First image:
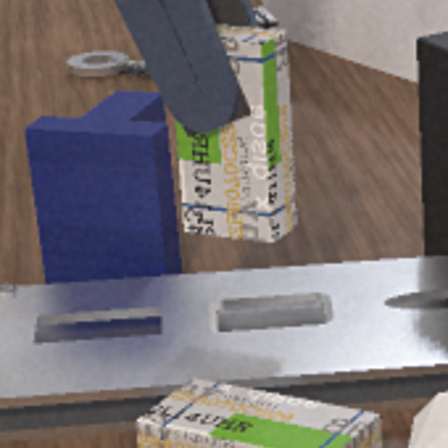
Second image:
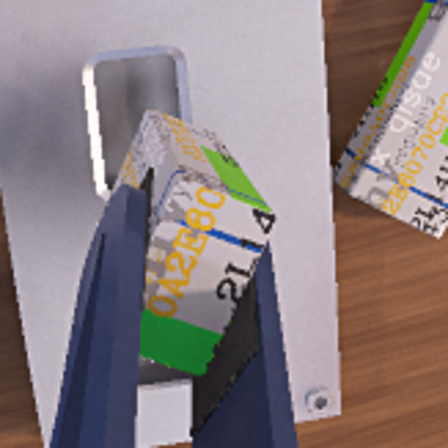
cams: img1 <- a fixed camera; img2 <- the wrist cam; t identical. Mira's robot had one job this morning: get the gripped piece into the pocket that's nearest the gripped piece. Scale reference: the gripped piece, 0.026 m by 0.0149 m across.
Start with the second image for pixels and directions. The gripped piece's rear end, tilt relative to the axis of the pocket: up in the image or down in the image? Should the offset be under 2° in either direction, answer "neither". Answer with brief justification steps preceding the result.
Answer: Leading end at (157, 184)
50 mm back along its center line: (190, 278)
If it were straight, that would be at (203, 283)
The difference has a component of 5.3 px up in the image
At about 6.73 px/mm, that's 5.3 / 6.73 = 0.8 mm
Its rear end leans asin(0.8 / 50) = 1° that way, so its leading end points down in the image
=> neither
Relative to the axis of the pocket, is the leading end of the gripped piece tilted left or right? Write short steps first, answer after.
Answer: Leading end at (157, 184)
50 mm back along its center line: (190, 278)
If it were straight, that would be at (203, 283)
The difference has a component of 12.4 px left
At about 7.18 px/mm, that's 12.4 / 7.18 = 1.7 mm
Its rear end leans asin(1.7 / 50) = 2° that way, so its leading end points right
=> right
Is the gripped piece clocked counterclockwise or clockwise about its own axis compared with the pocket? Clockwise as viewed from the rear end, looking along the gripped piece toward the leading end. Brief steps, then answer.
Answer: Across its leading end, its midline runs from (120, 170) to (193, 198)
Matched to the pocket, that would run from (117, 189) to (196, 180)
So it's rolled about 29° clockwise
=> clockwise
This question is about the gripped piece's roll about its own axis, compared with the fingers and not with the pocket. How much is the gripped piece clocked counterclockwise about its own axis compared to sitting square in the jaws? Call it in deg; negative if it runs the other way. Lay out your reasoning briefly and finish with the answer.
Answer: Across its leading end, its midline runs from (120, 170) to (193, 198)
Square in the fingers, that would run from (120, 170) to (193, 198)
So it's rolled about 0°
=> 0
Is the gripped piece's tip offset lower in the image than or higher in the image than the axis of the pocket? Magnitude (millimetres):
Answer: lower, 6.1 mm
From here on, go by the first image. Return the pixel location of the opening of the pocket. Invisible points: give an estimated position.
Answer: (270, 311)
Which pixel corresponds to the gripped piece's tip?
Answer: (240, 228)
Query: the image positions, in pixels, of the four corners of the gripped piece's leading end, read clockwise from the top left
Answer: (182, 232), (209, 214), (298, 225), (273, 243)
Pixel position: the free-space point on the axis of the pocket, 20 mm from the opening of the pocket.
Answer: (265, 241)
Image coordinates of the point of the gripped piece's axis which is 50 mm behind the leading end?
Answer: (228, 37)
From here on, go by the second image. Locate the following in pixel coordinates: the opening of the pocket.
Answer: (141, 125)
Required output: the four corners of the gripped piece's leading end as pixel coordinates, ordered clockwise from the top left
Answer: (147, 106), (221, 136), (167, 260), (94, 233)
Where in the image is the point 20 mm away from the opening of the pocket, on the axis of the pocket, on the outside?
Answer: (152, 148)
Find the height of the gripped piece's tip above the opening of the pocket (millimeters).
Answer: 23.9 mm
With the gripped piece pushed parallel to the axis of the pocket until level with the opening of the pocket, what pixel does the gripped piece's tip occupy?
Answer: (143, 154)
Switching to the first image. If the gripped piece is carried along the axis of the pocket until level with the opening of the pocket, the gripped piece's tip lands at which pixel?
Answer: (247, 313)
